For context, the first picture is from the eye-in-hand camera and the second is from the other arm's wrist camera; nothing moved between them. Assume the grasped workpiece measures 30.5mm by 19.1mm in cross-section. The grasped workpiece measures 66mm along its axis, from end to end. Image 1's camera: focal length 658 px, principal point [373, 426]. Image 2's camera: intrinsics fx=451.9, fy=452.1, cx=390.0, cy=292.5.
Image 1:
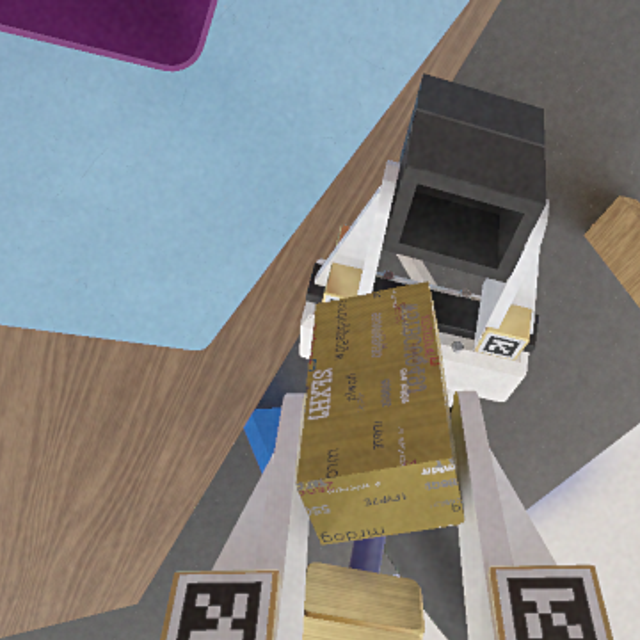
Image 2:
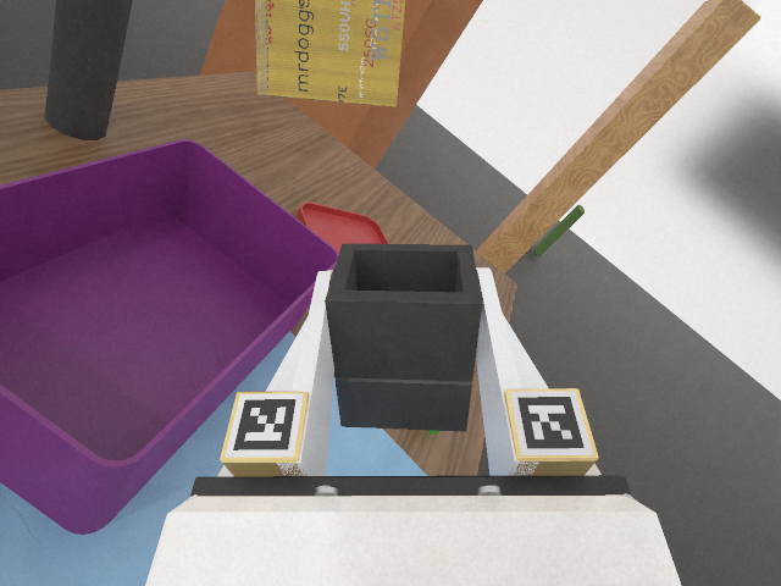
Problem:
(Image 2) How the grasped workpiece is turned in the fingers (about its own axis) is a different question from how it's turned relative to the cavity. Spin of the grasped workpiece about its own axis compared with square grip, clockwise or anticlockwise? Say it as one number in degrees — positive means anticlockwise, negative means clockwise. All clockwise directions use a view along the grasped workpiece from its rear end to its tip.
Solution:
11.5
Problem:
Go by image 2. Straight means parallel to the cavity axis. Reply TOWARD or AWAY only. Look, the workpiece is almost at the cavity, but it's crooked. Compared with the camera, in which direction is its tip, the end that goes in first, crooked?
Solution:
TOWARD
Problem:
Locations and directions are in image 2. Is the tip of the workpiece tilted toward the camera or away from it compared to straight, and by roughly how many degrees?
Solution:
Toward the camera, 13.2°
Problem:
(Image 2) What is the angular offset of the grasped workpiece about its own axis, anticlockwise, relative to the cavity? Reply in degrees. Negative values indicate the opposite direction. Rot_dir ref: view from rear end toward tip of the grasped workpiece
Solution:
25.9
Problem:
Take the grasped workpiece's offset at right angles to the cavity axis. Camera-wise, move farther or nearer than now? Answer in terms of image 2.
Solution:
Nearer
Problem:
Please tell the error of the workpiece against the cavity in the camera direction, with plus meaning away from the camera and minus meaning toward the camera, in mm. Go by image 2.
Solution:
+2 mm
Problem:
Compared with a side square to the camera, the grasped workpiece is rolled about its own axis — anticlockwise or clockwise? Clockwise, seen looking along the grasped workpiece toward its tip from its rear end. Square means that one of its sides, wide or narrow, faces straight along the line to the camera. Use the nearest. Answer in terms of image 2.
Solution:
anticlockwise
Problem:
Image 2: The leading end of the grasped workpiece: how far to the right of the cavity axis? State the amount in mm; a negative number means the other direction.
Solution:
-20
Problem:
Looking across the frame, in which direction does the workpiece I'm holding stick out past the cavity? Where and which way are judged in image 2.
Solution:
To the left.
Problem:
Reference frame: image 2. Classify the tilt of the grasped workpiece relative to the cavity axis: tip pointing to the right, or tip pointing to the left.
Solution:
left
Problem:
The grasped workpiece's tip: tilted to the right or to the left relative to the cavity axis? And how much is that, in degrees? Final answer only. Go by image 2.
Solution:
left, 6.6°
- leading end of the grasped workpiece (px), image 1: [379, 322]
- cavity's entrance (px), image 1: [459, 228]
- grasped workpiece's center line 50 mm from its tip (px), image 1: [381, 447]
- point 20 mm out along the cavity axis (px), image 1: [455, 269]
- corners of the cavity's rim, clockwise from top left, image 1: [417, 183], [524, 213], [497, 269], [398, 242]
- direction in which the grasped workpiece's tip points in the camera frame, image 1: [0.00, -0.66, 0.75]
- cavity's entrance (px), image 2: [404, 269]
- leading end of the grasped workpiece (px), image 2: [325, 100]
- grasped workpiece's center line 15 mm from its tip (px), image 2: [327, 32]
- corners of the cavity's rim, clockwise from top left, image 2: [354, 250], [458, 251], [463, 292], [344, 290]
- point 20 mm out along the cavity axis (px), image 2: [404, 210]
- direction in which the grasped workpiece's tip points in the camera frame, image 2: [-0.08, 0.92, 0.37]
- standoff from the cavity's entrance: 50 mm
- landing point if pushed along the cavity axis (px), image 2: [341, 268]
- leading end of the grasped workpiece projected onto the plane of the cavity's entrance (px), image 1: [400, 212]
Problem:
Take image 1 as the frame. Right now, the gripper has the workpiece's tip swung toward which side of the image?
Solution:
Left
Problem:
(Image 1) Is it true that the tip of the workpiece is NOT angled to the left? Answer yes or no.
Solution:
no
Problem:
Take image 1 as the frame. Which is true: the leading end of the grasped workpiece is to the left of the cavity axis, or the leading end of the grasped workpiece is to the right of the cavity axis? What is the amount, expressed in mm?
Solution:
left, 19 mm
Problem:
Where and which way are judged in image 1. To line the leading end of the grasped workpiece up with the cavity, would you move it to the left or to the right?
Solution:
right
